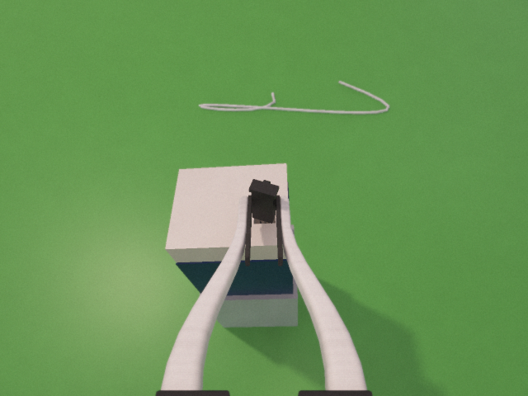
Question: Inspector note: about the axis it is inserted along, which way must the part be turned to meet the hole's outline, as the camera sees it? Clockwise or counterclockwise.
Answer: counterclockwise

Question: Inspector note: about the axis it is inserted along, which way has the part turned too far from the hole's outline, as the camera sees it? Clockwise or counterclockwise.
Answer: clockwise

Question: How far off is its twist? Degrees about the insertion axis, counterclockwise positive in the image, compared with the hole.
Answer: -19

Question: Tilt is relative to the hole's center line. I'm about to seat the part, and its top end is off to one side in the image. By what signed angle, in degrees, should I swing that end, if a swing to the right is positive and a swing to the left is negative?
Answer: -5°

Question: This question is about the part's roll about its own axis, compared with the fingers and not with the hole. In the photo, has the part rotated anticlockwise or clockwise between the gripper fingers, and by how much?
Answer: It has rotated 19° clockwise between the fingers.
